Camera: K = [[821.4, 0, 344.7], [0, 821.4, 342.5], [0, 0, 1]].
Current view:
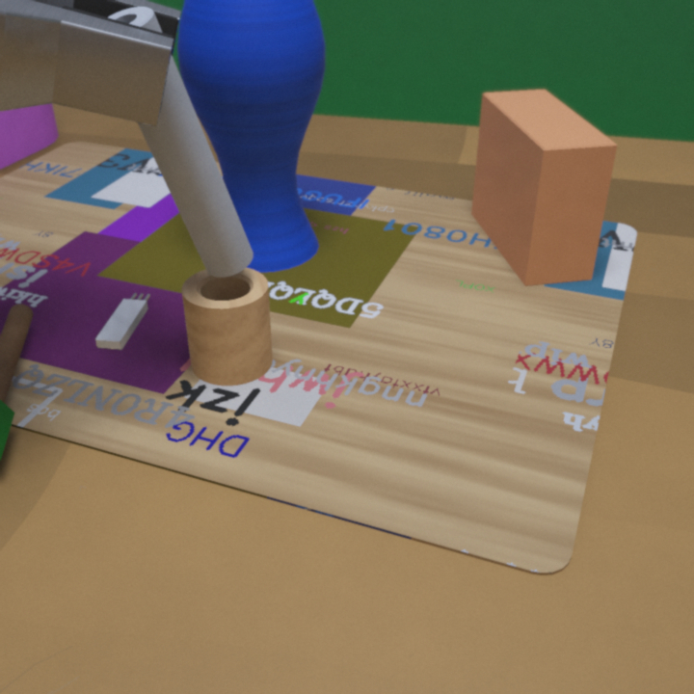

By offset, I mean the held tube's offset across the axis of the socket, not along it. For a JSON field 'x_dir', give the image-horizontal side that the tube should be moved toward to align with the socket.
left

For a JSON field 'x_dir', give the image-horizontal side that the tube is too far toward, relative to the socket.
right

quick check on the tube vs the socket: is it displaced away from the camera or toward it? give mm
away from the camera, 3 mm

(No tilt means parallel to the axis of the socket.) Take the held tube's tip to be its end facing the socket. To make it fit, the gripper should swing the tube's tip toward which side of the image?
Left

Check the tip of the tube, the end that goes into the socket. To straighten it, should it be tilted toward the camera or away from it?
Toward the camera

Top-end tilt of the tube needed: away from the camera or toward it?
The top end needs tilting 8.4° away from the camera.
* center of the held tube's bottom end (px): [229, 260]
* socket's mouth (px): [225, 286]
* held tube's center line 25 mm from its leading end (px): [200, 194]
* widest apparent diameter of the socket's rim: 50 px
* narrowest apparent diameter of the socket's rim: 25 px
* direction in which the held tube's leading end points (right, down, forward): [0.24, 0.69, 0.68]
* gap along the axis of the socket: 7 mm
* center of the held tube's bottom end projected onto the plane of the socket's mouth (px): [231, 281]
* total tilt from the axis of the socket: 17.5°
